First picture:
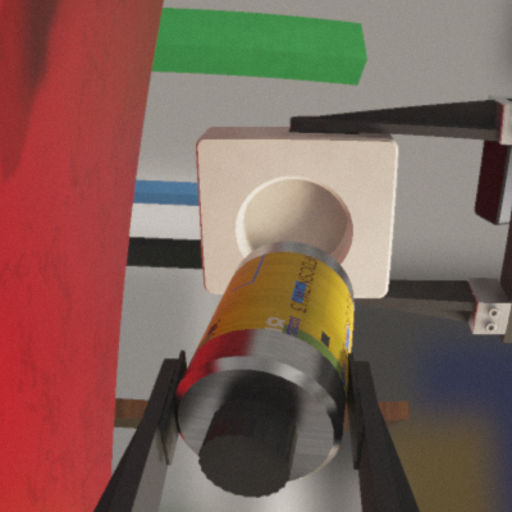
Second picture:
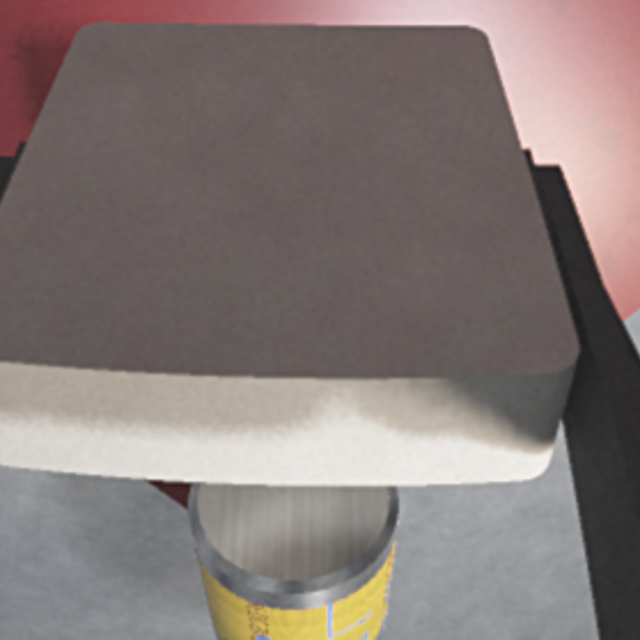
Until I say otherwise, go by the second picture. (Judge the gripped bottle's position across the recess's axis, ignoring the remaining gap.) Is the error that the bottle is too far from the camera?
No

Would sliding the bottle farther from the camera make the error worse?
No

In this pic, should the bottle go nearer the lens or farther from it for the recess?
Farther

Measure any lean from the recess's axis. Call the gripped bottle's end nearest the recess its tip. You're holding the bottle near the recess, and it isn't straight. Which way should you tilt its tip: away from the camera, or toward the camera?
away

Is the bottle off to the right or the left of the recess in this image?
The left

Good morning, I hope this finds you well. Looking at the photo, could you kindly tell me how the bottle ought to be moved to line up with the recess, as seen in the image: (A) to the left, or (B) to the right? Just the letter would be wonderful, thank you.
B
